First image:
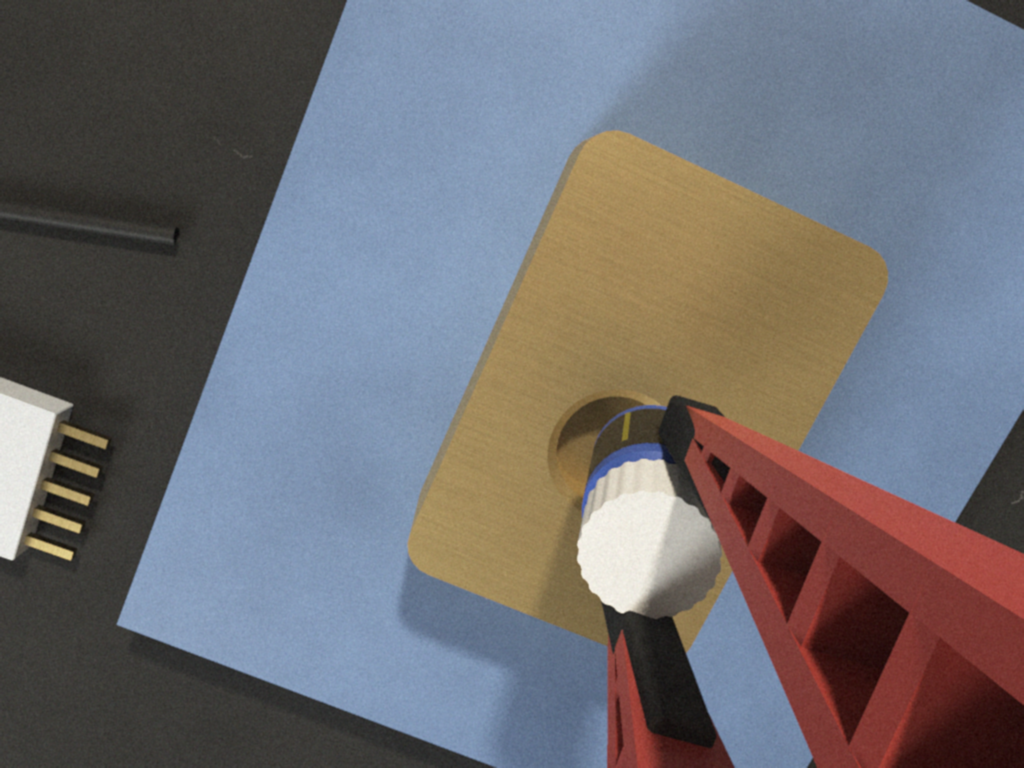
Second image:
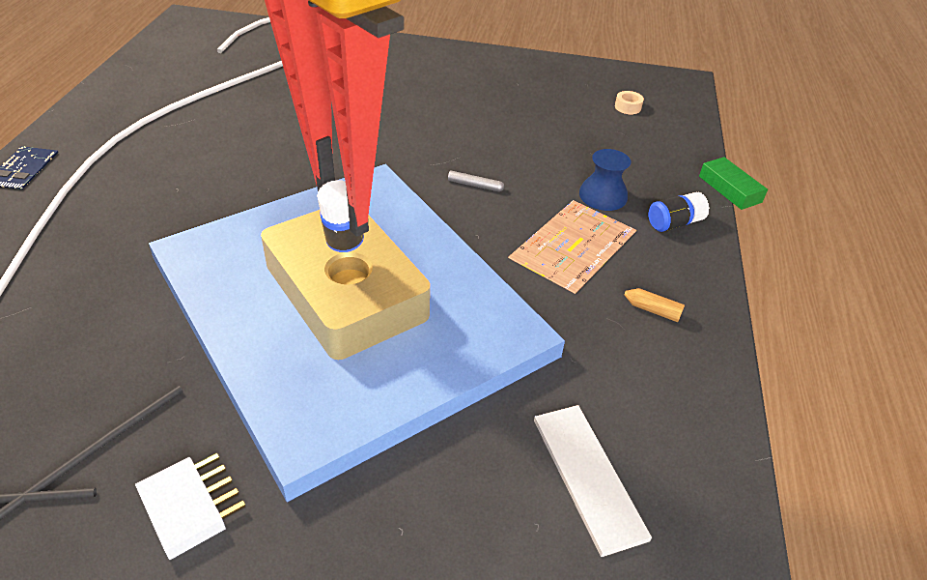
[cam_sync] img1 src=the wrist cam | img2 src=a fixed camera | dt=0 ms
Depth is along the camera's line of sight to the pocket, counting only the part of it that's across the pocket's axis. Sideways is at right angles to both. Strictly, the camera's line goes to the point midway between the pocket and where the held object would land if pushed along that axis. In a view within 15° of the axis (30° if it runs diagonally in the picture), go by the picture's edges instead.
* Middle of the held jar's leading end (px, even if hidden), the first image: (652, 457)
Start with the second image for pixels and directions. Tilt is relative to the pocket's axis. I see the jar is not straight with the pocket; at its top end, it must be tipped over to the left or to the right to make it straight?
It must be tipped to the right.
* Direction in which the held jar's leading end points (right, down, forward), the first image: [0.17, -0.31, 0.94]
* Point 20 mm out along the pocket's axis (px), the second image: (346, 242)
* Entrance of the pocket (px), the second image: (348, 268)
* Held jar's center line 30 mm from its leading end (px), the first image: (649, 530)
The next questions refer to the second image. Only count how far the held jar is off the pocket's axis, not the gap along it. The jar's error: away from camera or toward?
Away from the camera.
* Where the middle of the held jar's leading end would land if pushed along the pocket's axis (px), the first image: (638, 432)
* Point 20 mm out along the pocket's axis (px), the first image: (629, 488)
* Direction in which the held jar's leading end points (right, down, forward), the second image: [-0.01, 0.57, 0.82]
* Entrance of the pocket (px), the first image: (615, 455)
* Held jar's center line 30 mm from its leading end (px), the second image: (338, 204)
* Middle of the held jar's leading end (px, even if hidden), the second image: (345, 239)
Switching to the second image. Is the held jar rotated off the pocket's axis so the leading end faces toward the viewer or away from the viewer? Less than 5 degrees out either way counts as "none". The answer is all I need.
Away
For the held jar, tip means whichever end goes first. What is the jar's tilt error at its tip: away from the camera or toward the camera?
The tip is off by 11° away from the camera.
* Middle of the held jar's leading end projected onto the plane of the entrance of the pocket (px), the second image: (347, 260)
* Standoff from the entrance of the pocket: 16 mm
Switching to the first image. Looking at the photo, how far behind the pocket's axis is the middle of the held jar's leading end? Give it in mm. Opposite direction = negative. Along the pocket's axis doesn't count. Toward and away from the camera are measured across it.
-2
